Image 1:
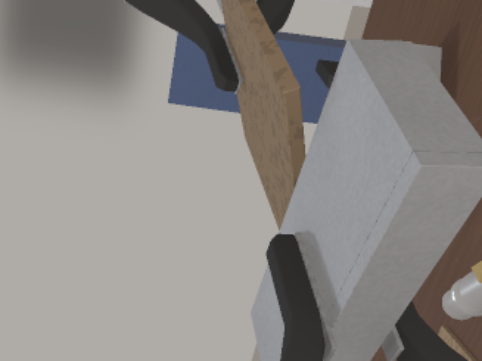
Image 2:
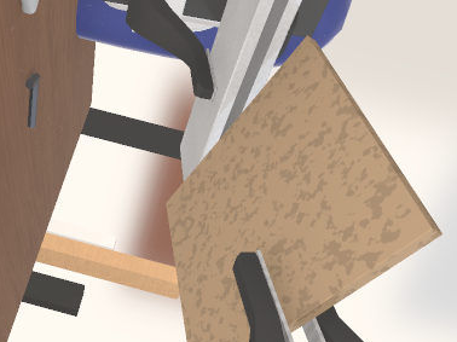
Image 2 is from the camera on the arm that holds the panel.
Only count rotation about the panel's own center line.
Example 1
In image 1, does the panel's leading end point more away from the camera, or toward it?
toward

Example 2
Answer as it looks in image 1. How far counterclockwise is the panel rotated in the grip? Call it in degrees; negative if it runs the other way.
27
